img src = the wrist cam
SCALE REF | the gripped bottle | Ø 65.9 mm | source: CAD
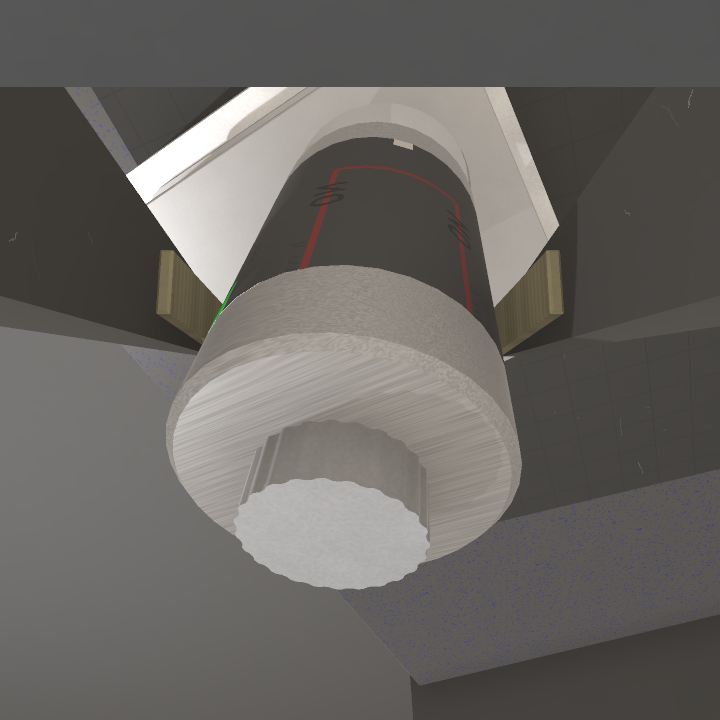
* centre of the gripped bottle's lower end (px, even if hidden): [376, 221]
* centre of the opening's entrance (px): [381, 200]
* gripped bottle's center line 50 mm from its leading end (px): [365, 301]
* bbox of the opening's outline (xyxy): [293, 103, 470, 280]
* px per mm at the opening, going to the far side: 2.6
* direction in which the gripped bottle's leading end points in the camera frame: [0.09, -0.63, 0.77]
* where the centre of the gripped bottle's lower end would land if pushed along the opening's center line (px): [375, 200]
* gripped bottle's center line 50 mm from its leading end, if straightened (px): [381, 284]

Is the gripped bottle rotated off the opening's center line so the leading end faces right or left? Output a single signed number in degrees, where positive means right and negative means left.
6

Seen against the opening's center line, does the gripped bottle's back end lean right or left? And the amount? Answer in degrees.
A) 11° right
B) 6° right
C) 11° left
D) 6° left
D

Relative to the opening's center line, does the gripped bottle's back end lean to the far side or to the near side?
far side

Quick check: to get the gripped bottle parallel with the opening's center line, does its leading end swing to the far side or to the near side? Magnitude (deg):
far side, 5°

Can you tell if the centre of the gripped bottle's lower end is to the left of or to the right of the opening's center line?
left

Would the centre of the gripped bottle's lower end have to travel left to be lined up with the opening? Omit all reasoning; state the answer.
no
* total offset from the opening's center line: 2.5 mm
